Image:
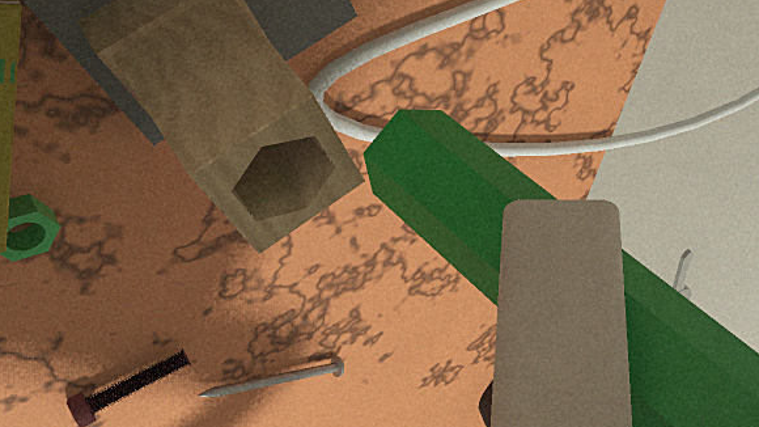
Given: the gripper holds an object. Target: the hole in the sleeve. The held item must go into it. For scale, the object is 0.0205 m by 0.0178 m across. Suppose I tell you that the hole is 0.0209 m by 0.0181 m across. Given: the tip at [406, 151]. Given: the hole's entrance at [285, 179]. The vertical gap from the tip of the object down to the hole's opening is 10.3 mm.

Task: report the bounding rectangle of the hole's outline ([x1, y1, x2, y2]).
[234, 137, 333, 219]
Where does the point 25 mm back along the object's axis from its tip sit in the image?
[489, 220]
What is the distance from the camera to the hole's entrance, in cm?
17.9 cm
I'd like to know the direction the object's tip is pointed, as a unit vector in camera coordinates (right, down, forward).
[-0.67, -0.51, 0.54]
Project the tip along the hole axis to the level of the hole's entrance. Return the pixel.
[380, 120]
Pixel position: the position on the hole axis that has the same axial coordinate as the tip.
[309, 212]
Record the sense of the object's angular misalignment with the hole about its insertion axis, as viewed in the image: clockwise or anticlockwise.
clockwise
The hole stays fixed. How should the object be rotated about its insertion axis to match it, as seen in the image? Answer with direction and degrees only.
counterclockwise 13 degrees
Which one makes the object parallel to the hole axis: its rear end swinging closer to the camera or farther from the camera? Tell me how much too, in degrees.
3° farther
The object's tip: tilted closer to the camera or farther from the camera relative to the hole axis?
Farther
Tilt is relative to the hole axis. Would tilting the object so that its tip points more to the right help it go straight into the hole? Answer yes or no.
yes
